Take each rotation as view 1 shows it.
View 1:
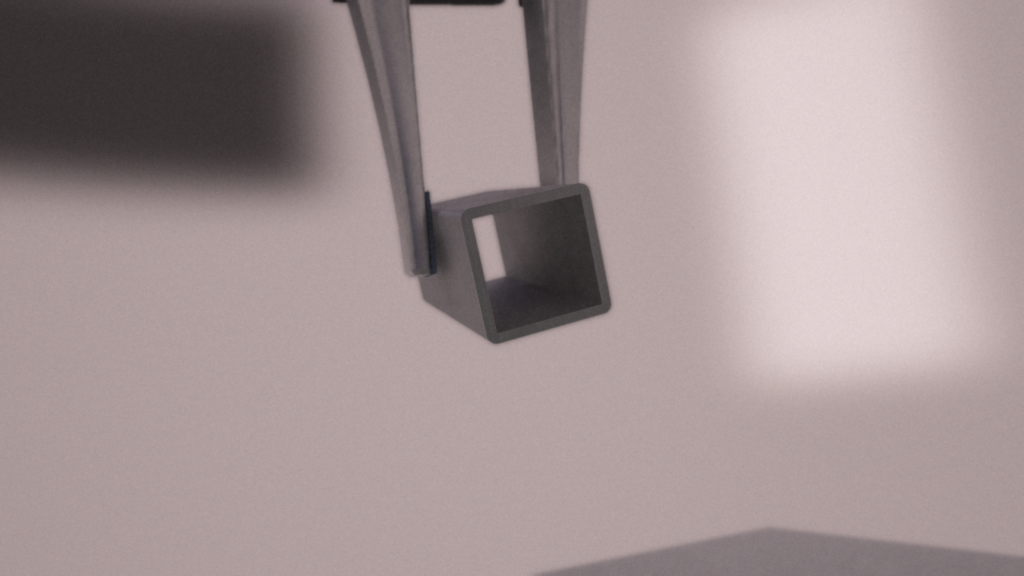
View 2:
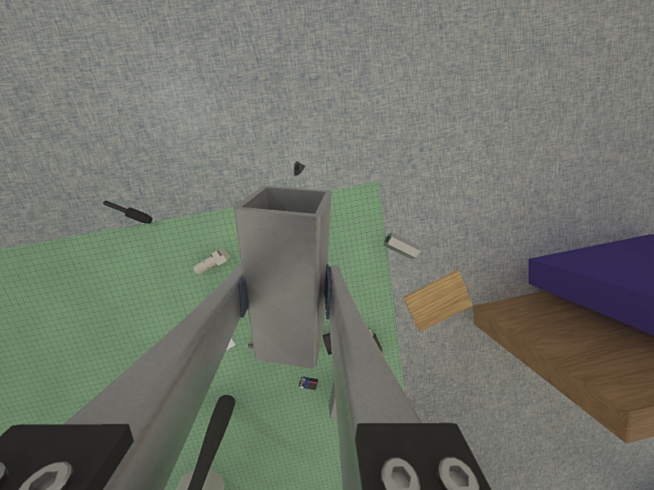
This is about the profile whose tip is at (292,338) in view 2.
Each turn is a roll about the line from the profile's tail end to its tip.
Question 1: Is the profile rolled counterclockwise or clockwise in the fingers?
counterclockwise

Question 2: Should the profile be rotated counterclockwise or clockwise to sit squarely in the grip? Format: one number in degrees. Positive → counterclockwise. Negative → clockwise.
-10

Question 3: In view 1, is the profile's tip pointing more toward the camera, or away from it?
toward
